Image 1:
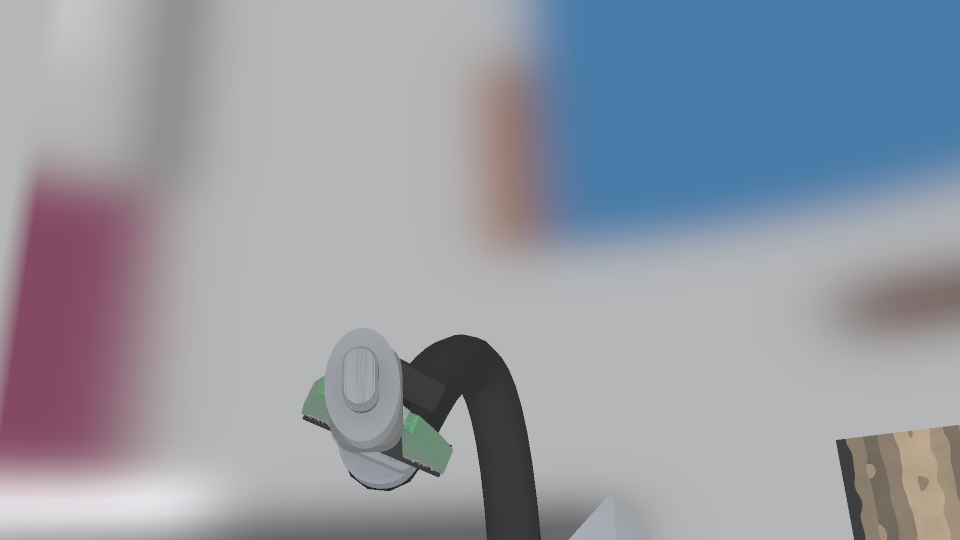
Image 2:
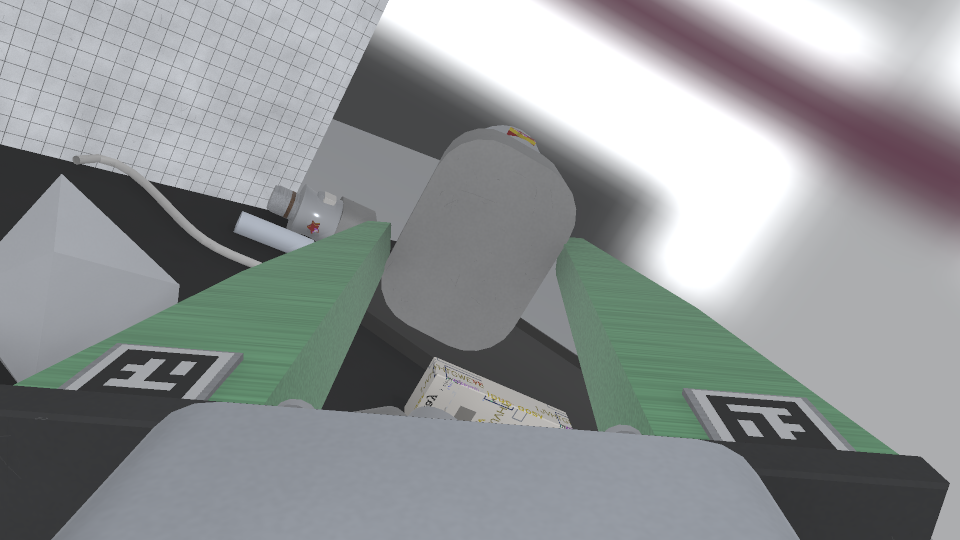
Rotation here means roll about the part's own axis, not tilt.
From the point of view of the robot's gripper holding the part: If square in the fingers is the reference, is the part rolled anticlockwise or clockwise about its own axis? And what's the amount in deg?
Clockwise, 25°
